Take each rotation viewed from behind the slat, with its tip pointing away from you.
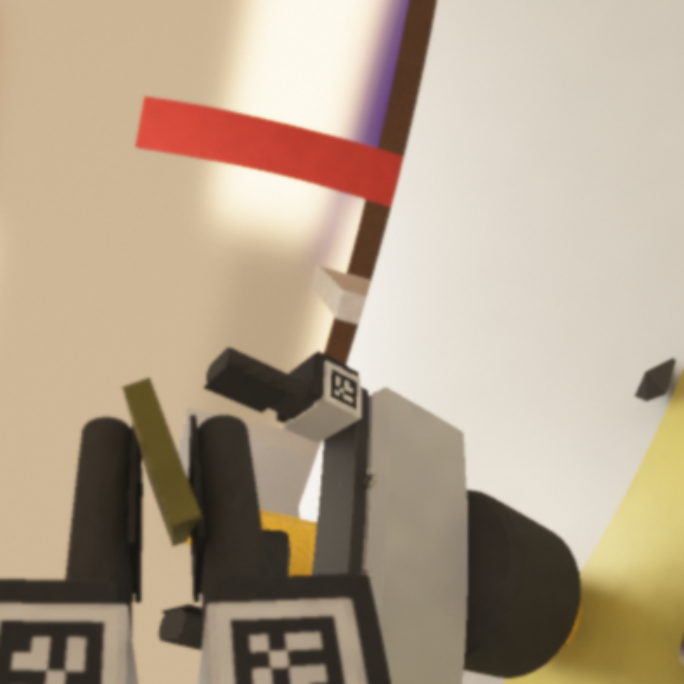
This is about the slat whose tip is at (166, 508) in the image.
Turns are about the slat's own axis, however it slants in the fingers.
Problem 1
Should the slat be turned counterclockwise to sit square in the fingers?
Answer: no
